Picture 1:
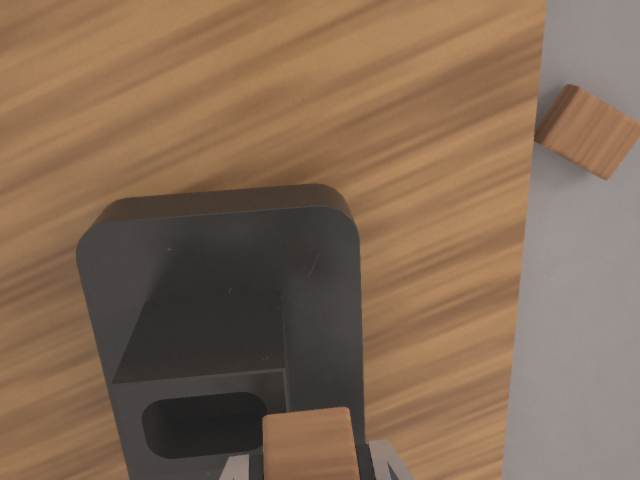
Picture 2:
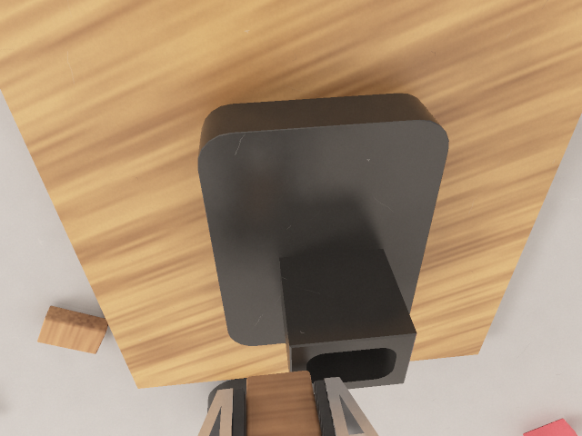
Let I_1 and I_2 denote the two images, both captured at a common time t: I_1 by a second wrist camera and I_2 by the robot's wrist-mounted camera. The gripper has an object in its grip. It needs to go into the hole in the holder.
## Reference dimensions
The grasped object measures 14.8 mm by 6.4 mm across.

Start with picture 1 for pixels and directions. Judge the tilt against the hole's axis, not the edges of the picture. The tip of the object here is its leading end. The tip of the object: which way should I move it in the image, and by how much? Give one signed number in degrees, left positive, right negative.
-2.1°
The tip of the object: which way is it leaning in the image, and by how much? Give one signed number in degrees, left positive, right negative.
2.1°
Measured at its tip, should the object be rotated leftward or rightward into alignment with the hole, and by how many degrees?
Rightward, 2.1°
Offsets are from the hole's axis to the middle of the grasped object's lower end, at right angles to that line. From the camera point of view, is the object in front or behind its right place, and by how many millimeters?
In front, 3 mm
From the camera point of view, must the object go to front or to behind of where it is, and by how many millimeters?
To behind, 3 mm
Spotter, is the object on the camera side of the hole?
Yes
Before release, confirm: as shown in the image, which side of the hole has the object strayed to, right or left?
Right
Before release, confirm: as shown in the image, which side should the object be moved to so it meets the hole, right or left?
Left
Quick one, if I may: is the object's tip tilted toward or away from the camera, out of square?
Toward
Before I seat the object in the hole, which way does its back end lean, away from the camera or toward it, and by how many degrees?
Away from the camera, by 17.8 degrees.
